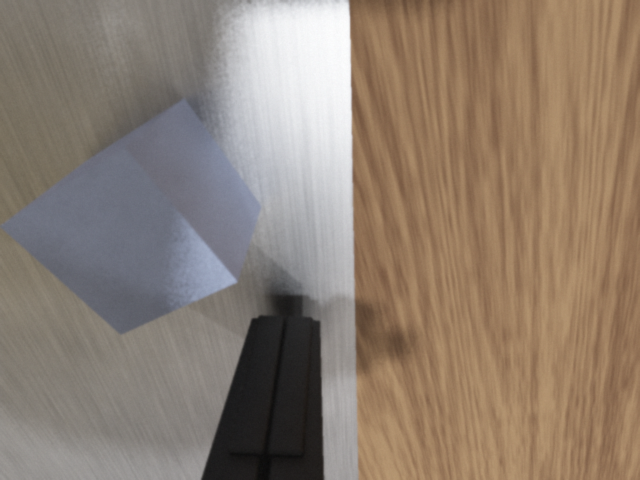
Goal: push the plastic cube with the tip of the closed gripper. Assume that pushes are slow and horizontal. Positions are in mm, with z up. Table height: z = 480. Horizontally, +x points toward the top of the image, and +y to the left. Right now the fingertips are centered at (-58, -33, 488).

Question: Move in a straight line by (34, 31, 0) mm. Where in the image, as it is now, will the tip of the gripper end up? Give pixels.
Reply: (140, 236)

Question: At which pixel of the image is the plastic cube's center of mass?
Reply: (152, 214)

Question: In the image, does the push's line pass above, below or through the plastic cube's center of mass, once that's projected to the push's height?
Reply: Below it

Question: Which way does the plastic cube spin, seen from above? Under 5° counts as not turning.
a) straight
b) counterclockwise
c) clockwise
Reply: c

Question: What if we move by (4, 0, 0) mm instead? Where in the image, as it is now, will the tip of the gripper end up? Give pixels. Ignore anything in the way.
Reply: (286, 336)

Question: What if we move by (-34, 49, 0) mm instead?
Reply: (134, 420)
